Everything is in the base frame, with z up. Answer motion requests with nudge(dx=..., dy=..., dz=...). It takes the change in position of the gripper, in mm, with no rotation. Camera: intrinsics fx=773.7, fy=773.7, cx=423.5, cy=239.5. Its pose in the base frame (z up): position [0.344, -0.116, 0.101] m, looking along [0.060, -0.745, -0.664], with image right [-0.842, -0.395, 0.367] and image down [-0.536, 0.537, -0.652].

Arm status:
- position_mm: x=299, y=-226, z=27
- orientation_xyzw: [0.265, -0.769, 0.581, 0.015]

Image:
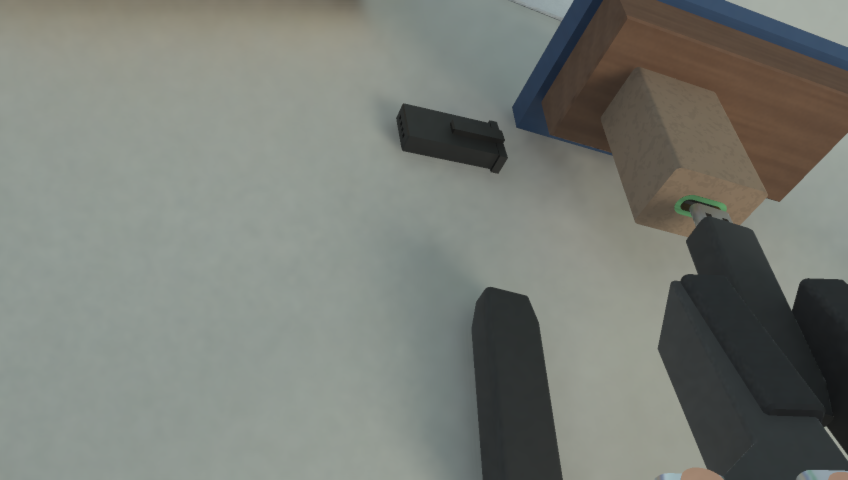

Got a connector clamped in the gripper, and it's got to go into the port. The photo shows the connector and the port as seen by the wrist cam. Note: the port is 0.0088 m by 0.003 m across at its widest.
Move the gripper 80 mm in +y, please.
nudge(dx=0, dy=80, dz=0)
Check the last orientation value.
[0.265, -0.769, 0.581, 0.015]
